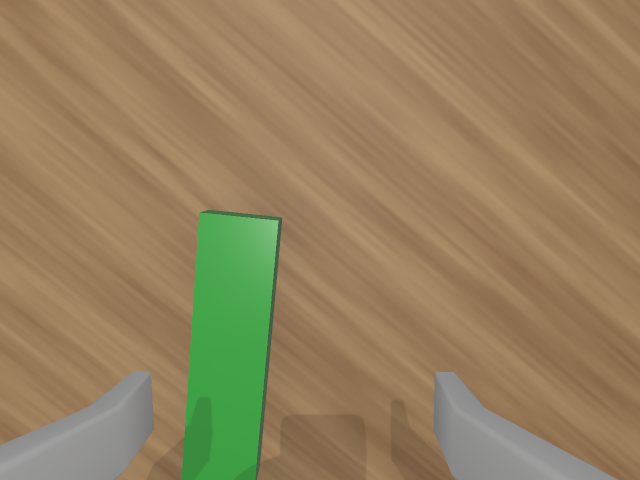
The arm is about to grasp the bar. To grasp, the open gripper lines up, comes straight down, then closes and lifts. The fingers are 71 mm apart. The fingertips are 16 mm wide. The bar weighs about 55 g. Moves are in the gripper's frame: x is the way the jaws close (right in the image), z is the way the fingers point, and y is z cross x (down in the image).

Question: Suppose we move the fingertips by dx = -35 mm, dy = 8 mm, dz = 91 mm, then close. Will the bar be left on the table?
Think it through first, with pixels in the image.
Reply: Open fingertips: (152, 322) and (310, 322)
Their height above the table: 4 mm
Way in: clear.
The fingers overlap it by 12 mm from their tips.
Width at the pads: 33 mm
Once gripped, the pads press on it about 5° from head-on.
Weight: about 55 g
Center of mass: (231, 350), 11 mm horizontally from the middle of where it's gripped
The pads can hold that.
Answer: No

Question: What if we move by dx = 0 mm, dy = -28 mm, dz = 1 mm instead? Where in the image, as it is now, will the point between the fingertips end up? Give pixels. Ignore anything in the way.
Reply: (291, 294)

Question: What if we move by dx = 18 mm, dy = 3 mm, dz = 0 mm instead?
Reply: (365, 412)

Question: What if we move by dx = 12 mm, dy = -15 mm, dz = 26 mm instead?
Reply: (336, 316)

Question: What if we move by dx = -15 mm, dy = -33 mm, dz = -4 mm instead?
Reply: (224, 276)

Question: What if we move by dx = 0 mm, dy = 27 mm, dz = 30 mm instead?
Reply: (301, 439)

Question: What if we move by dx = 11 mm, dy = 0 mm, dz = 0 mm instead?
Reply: (335, 402)

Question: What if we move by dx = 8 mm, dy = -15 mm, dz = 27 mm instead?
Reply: (325, 313)

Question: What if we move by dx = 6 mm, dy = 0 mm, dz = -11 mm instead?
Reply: (316, 425)
